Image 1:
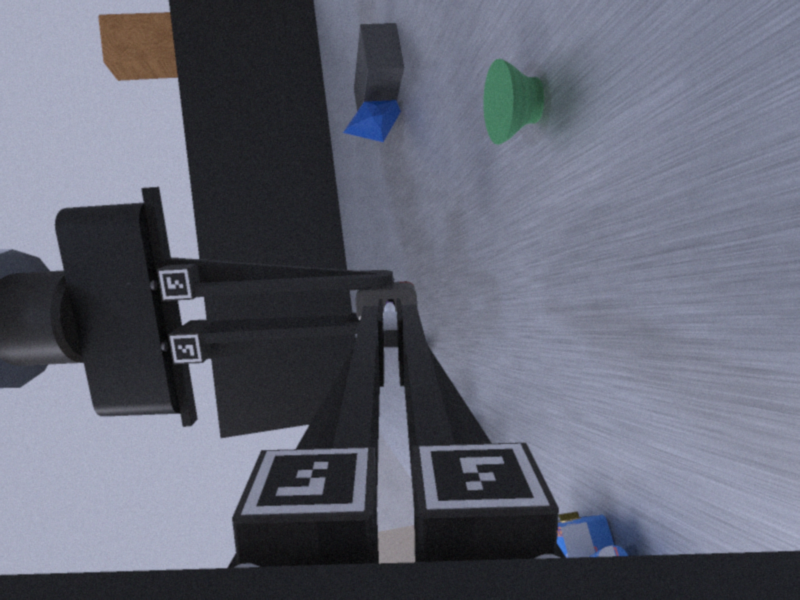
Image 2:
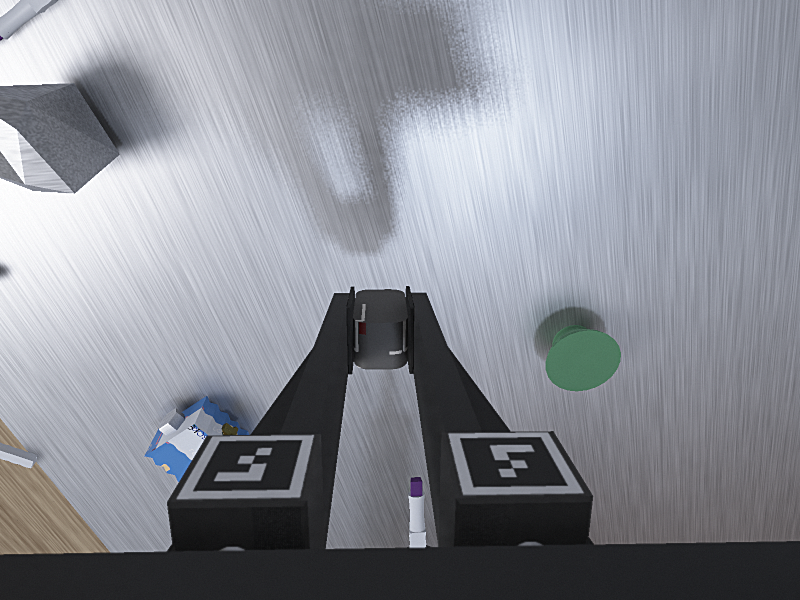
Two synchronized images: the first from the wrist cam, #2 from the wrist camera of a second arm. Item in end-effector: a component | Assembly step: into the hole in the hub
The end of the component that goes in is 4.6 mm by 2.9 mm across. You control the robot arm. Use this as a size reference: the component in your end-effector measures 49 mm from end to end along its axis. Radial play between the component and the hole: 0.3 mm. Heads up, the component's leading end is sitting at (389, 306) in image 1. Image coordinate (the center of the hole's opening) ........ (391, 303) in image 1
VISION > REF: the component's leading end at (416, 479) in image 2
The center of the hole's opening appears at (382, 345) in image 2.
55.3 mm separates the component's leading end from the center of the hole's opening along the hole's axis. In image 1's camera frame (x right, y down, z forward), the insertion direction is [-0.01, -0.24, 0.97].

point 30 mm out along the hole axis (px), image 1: (392, 319)
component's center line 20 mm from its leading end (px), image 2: (417, 521)
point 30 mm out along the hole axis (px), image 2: (382, 421)
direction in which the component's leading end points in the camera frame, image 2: [-0.04, -0.94, -0.34]
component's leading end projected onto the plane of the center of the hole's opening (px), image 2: (418, 345)
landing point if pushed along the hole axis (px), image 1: (389, 280)
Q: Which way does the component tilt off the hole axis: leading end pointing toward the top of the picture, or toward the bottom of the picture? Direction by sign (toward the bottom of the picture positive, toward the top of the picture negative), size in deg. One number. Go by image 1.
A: 2
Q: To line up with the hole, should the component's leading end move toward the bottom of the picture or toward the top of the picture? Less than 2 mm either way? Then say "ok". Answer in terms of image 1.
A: down
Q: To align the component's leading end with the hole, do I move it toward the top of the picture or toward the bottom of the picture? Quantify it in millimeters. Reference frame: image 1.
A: 12.4 mm down
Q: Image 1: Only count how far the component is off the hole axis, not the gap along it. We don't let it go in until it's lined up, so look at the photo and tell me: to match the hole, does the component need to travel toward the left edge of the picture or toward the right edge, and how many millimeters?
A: Toward the right edge, 1.3 mm
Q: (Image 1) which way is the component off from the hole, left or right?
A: left
